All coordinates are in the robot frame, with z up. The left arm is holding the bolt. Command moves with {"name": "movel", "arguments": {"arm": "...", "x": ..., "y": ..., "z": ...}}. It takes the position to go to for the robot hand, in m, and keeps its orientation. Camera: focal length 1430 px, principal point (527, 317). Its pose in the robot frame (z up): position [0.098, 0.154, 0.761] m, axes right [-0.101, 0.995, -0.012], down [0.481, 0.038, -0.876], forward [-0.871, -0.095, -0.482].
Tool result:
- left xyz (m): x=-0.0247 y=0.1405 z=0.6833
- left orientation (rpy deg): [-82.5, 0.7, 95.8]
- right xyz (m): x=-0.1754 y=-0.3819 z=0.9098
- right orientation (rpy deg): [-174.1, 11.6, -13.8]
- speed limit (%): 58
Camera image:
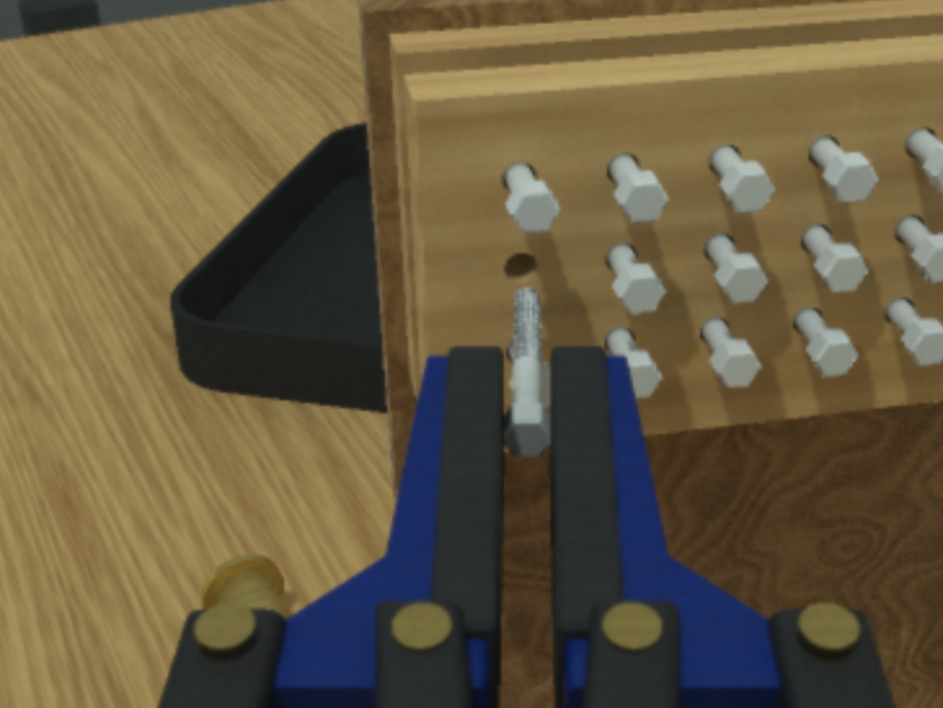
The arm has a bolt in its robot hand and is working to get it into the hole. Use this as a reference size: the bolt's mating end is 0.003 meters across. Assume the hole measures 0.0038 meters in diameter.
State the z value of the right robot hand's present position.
0.9098 m
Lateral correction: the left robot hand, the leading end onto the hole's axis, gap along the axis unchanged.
{"name": "movel", "arguments": {"arm": "left", "x": -0.0247, "y": 0.1404, "z": 0.6855}}
